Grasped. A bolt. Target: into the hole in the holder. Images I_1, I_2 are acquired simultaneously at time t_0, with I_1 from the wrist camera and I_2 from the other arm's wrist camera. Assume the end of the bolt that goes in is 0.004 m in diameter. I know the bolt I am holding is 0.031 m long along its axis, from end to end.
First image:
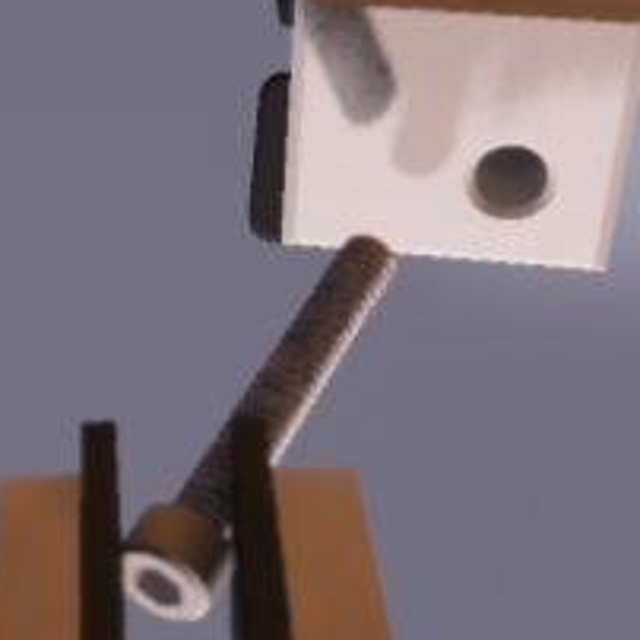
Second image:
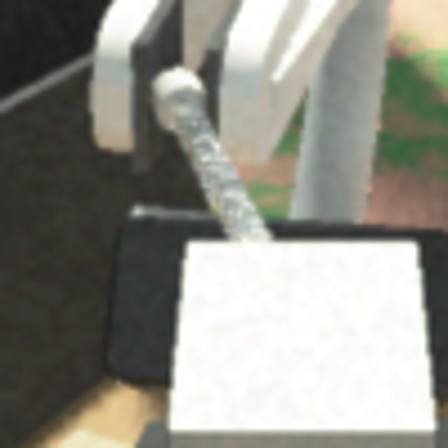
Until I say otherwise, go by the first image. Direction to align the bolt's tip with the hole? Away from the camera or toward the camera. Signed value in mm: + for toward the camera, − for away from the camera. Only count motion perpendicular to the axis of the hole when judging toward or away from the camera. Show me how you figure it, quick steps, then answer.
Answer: Tip at (370, 255), hole at (510, 181)
Gap along the axis ≈ 6.7 mm
Pushed straight in, it lands at (376, 202)
Its miss has a component of 25.5 px away from the camera
Scale that way ≈ 12.61 px/mm
Offset = 25.5 / 12.61 = 2.0 mm
Final answer: 2.0
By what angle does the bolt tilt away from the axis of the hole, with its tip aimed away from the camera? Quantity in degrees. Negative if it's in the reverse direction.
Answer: -9
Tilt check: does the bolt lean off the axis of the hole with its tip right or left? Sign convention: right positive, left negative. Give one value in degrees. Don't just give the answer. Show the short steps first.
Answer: Tip at (370, 255)
30 mm back along its center line: (161, 580)
If it were straight, that would be at (336, 560)
The difference has a component of 181.0 px left
At about 17.96 px/mm, that's 181.0 / 17.96 = 10.1 mm
Its back end leans asin(10.1 / 30) = 20° that way, so its tip points right
Final answer: 20
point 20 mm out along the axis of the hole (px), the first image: (510, 355)
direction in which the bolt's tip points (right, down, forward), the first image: [0.49, -0.67, 0.56]
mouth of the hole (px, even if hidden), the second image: (340, 300)
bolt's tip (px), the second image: (255, 247)
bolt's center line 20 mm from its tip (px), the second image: (199, 141)
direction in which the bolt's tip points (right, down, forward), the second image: [0.33, 0.60, -0.73]
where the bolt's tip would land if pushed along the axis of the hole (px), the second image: (253, 279)
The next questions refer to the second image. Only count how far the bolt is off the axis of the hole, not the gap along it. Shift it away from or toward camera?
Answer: Away
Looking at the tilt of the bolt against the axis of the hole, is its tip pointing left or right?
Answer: right
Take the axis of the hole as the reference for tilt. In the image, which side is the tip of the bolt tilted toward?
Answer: Right
